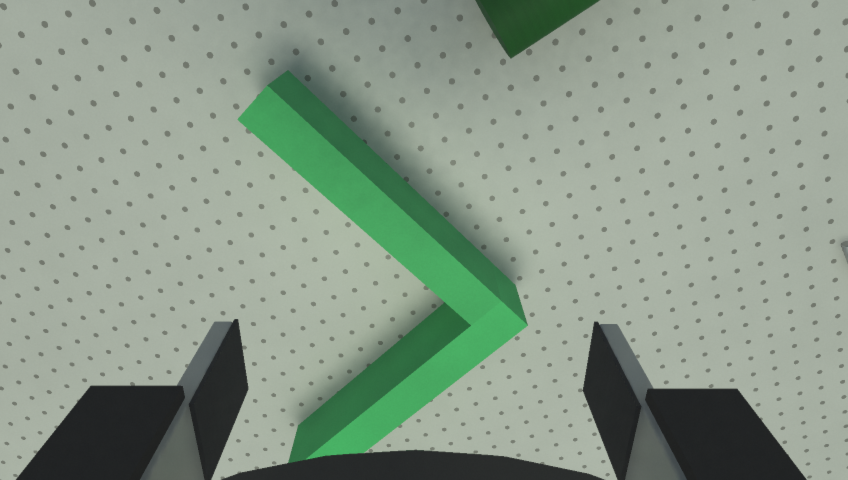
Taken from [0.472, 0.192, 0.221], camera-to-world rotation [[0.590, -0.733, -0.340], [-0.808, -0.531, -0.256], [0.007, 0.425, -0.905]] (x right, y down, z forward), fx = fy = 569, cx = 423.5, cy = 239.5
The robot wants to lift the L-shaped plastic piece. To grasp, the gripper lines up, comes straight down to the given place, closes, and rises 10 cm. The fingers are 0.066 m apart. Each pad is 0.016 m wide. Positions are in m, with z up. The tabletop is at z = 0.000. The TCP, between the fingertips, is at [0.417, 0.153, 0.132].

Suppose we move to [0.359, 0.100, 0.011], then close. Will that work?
Yes

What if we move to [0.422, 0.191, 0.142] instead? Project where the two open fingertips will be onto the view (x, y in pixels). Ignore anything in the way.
[22, 259] and [448, 262]
